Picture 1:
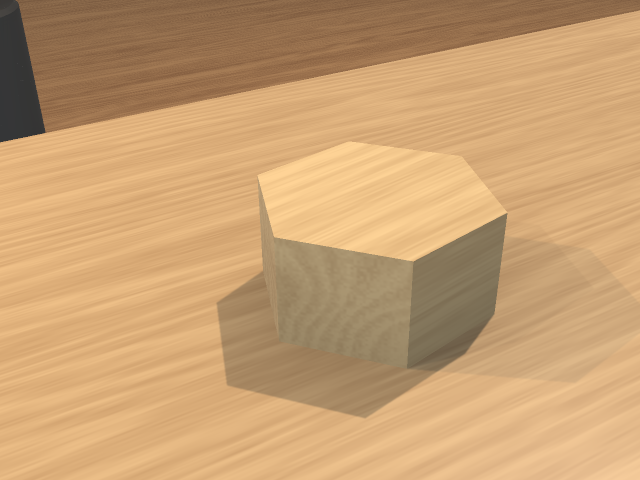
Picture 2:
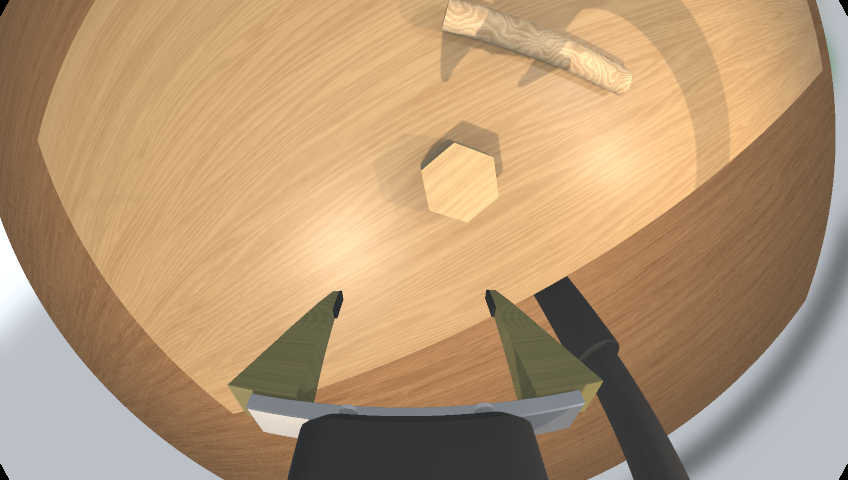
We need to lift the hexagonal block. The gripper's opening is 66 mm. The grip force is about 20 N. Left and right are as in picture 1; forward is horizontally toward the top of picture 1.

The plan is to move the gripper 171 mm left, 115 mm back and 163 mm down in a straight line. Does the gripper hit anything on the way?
No.
